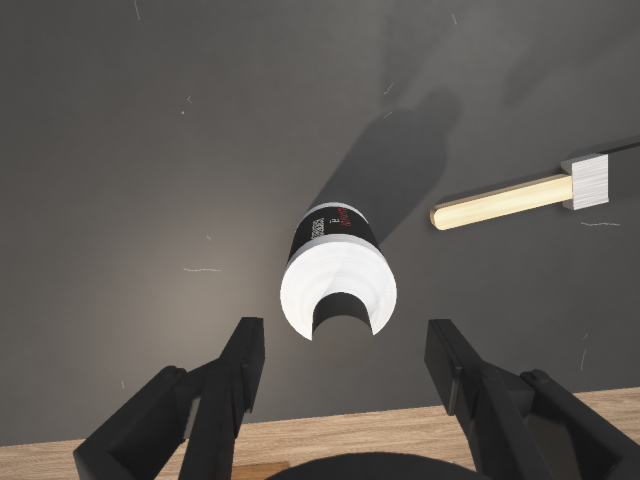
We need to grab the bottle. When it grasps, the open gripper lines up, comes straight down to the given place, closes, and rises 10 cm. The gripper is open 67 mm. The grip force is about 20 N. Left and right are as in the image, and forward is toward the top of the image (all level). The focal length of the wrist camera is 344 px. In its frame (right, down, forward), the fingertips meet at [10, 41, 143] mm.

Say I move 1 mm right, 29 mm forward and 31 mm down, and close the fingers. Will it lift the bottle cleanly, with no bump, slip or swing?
No

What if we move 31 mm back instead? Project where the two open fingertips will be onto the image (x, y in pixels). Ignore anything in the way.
[268, 399] and [419, 401]

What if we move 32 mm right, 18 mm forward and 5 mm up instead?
[344, 307] and [518, 308]

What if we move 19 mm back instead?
[266, 375] and [421, 377]
